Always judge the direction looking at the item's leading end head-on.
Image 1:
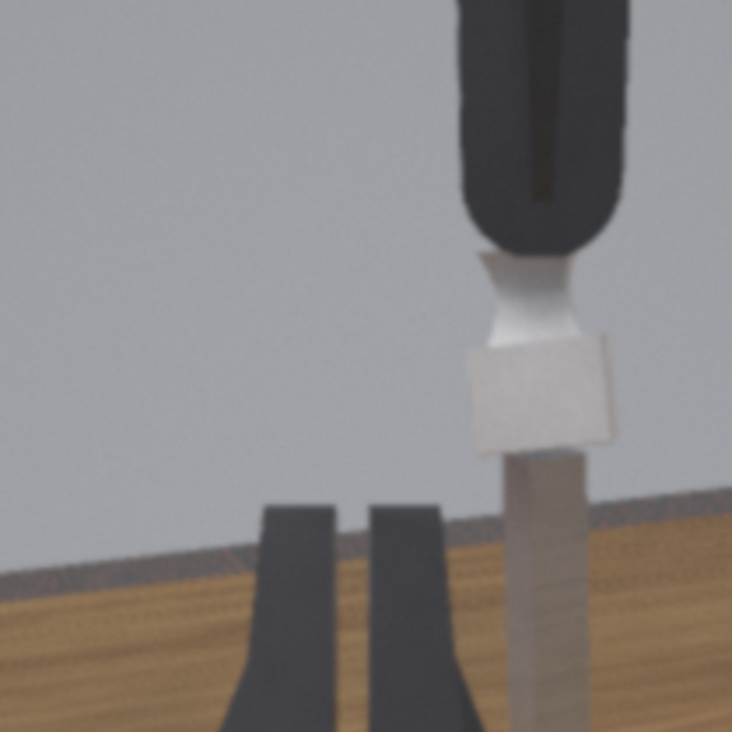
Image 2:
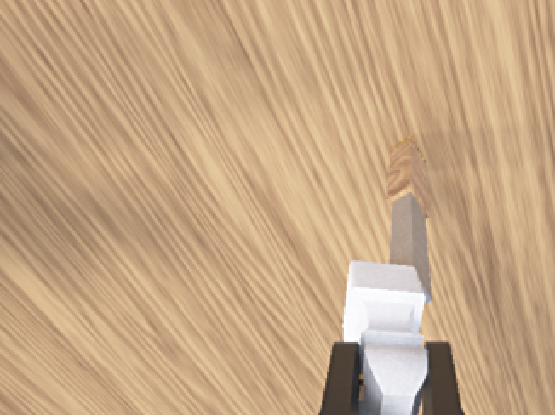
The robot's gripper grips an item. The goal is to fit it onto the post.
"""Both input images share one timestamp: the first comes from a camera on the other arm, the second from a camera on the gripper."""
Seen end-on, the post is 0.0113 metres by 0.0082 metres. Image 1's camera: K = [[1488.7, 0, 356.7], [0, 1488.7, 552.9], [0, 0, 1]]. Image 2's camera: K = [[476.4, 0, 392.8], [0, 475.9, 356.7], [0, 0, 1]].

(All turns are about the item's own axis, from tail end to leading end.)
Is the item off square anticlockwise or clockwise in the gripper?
anticlockwise
